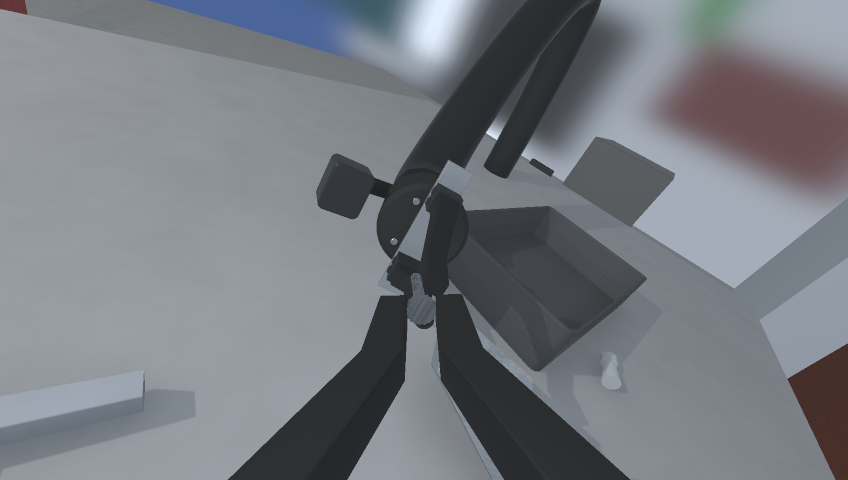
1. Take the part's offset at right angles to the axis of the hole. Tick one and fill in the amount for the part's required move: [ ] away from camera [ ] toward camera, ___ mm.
Away from camera, 20.4 mm

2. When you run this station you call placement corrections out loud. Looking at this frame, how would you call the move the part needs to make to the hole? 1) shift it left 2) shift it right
2

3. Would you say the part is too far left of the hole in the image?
Yes

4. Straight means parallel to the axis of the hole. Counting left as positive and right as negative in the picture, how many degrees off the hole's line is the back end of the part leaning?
-5°

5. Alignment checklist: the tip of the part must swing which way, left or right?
right

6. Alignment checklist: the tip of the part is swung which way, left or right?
left
